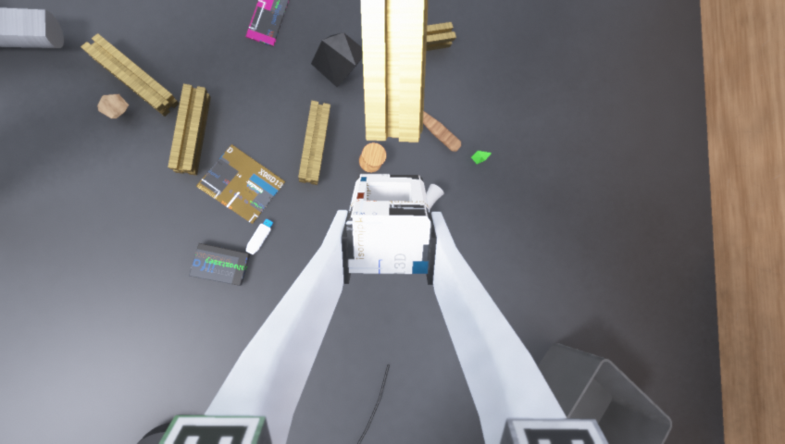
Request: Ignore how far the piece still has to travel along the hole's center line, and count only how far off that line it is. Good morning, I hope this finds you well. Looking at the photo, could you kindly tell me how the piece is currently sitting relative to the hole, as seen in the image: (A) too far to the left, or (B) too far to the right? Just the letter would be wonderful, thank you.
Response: B
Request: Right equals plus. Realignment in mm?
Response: -3 mm
